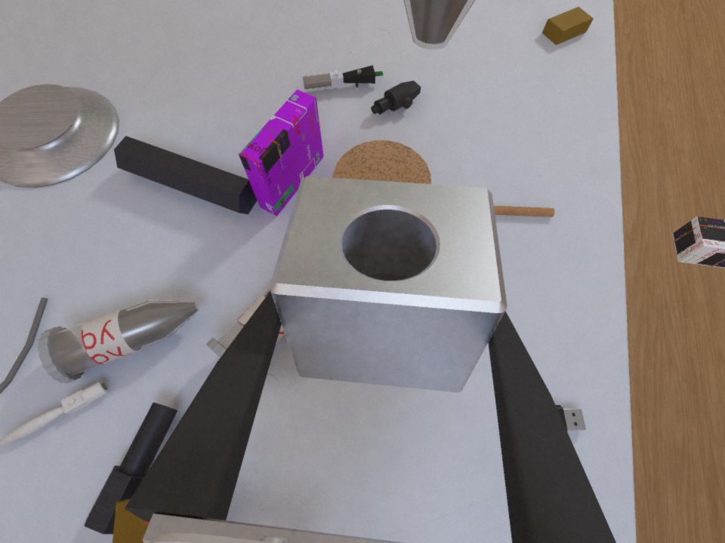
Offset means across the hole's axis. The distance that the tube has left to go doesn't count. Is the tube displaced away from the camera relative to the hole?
Yes
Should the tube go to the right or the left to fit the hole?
It should go to the left.
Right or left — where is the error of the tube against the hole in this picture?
Right
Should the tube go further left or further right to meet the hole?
left
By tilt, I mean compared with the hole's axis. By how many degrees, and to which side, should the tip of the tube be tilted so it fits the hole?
3° to the right
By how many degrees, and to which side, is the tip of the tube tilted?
3° to the left
